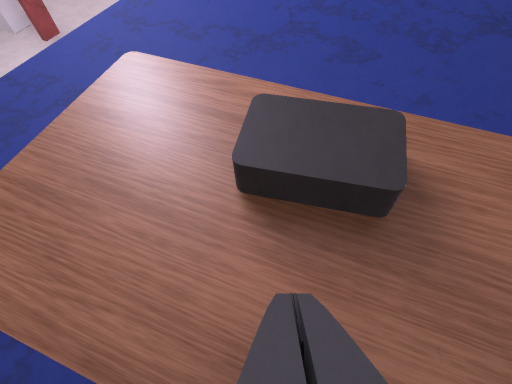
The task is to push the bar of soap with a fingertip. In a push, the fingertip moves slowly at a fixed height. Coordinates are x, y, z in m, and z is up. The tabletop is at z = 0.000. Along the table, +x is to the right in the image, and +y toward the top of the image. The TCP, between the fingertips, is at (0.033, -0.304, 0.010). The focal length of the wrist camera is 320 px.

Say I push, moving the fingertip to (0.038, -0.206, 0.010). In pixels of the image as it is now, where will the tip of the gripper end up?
(290, 132)

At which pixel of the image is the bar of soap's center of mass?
(318, 151)

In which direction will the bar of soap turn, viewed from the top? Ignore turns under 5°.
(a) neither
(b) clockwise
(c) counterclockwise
b

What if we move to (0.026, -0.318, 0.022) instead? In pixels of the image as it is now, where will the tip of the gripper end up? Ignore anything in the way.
(277, 335)

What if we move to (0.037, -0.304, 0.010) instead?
(301, 303)

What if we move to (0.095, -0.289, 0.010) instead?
(431, 267)

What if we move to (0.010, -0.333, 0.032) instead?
(226, 382)
